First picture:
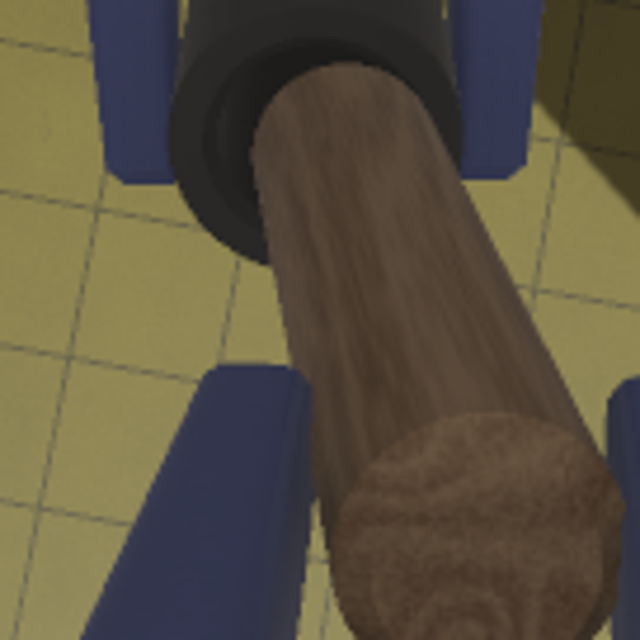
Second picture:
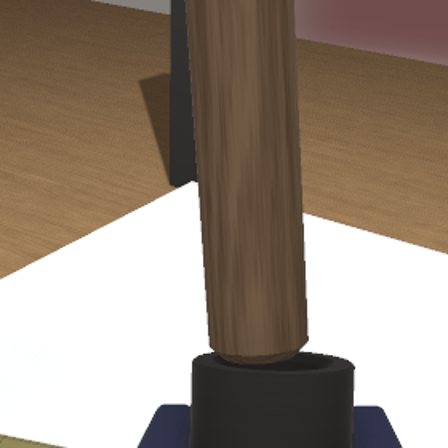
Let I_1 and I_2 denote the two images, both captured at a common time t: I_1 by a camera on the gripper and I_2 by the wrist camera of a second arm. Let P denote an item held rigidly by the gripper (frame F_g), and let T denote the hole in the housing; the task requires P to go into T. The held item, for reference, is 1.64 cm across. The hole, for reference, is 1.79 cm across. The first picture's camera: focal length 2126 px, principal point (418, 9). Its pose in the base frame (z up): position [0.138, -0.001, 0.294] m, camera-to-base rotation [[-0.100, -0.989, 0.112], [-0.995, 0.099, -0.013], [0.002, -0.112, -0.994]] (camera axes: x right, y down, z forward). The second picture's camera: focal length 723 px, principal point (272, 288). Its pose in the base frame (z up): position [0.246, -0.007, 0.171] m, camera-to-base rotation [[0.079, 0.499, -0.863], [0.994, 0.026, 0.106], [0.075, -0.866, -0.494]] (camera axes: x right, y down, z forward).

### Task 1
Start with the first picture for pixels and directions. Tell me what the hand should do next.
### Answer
Tilt the item's rear end 4.8 degrees left and 7.8 degrees away from the camera, pivoting on its leading end. Move the item 2.4 mm left. Then push it straight in.
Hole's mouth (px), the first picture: (316, 143)
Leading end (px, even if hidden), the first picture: (342, 147)
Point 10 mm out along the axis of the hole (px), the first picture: (316, 190)
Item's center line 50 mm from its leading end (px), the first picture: (412, 353)
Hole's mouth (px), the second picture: (273, 360)
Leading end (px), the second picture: (259, 353)
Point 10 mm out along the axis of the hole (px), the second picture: (275, 300)
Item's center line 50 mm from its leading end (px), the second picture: (241, 38)
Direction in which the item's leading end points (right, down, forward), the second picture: [0.05, 0.98, 0.19]
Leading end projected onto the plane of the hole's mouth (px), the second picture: (259, 360)
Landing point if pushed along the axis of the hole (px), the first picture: (342, 142)

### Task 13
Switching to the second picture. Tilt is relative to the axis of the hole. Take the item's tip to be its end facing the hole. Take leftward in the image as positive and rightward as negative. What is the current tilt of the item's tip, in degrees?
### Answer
-4.7°

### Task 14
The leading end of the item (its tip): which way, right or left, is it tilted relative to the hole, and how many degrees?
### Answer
Right, 4.7°
